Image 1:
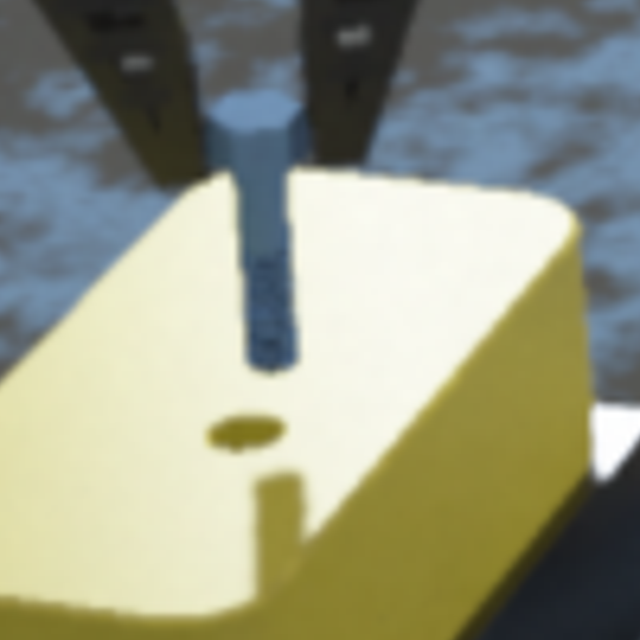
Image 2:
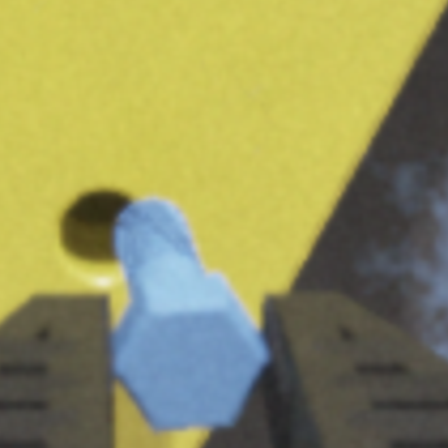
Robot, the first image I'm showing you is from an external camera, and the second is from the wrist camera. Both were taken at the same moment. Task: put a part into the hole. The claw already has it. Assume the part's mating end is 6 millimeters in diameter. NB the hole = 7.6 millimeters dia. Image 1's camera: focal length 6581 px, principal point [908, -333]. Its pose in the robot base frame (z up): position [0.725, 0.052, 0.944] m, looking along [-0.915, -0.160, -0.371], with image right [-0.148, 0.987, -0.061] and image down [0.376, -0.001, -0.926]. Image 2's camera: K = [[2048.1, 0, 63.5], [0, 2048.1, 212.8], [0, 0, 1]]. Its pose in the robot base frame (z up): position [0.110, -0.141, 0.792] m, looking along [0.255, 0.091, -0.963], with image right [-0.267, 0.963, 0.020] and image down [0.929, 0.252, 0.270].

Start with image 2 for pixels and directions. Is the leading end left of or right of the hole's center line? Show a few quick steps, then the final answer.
Leading end at [150, 232], hole at [104, 235]
Gap along the axis ≈ 6.4 mm
Pushed straight in, it lands at [146, 211]
Its miss has a component of 45.8 px right
Scale that way ≈ 12.06 px/mm
Offset = 45.8 / 12.06 = 3.8 mm
Final answer: right

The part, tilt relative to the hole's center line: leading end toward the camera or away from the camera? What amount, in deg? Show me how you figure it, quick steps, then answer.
If it were straight, the part would be seen about 17° from end-on
It's seen about 19° from end-on
Its rear end leans 19 - 17 = 2° away from the camera, so its leading end points toward the camera
Final answer: 2° toward

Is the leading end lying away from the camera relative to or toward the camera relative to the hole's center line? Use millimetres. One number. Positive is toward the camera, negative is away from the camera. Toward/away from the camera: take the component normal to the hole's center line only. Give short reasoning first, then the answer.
Image 2: leading end at [150, 232], hole at [104, 235]
Image 1: leading end at [273, 362], hole at [245, 432]
Let g be the gap along the axis, d the offset away from image 2's camera, and s the offset to the right in image 2
s ≈ 3.8 mm
In image 2 it looks 0.3 mm out along the axis: 0.28 g + 0.96 d - 0.04 s = 0.3
In image 1 it looks 6.6 mm out along the axis: 0.88 g - 0.46 d + 0.07 s = 6.6
Solving: g = 6.5 mm, d = -1.4 mm
Final answer: 1.4
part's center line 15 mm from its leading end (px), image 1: [264, 232]
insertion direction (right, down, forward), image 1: [0.06, 0.93, 0.37]
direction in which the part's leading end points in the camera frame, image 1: [0.02, 0.92, 0.40]
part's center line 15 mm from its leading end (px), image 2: [170, 297]
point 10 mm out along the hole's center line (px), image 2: [109, 271]
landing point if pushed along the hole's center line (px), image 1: [279, 418]

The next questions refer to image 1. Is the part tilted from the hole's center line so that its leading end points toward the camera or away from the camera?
away

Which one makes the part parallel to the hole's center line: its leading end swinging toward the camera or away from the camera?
toward
